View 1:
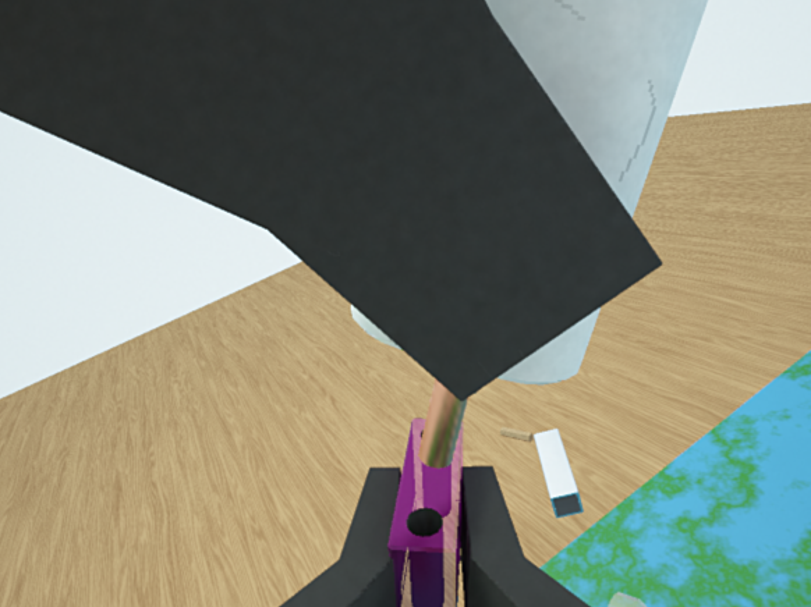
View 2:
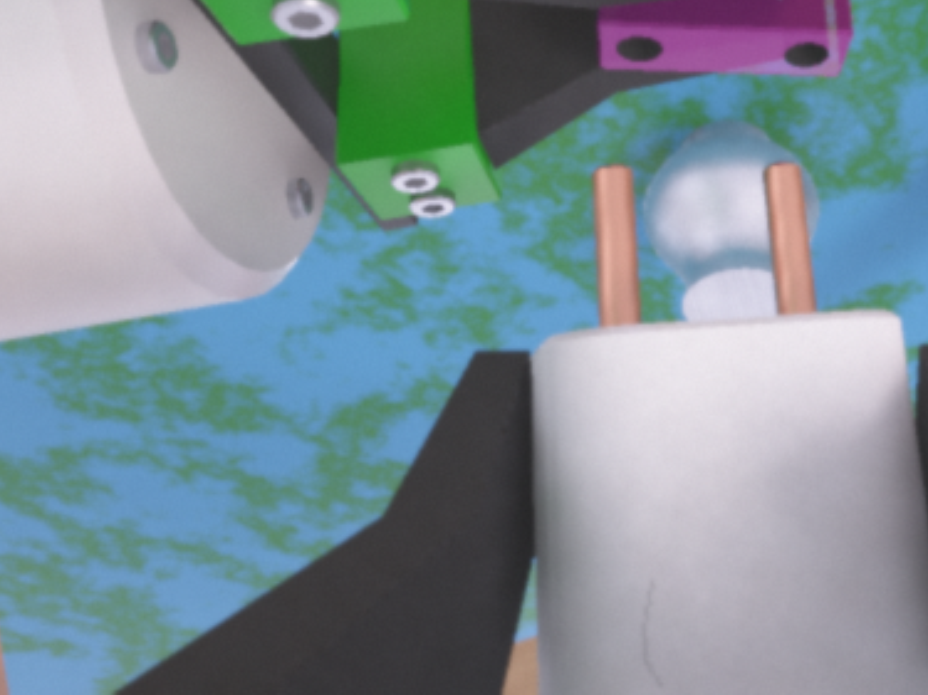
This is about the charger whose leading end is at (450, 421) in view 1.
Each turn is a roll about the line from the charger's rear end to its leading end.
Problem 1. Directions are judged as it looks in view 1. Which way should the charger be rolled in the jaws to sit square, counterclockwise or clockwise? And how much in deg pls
15.6 deg counterclockwise
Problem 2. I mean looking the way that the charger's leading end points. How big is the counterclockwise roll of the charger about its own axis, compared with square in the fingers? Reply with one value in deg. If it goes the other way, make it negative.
-15.6
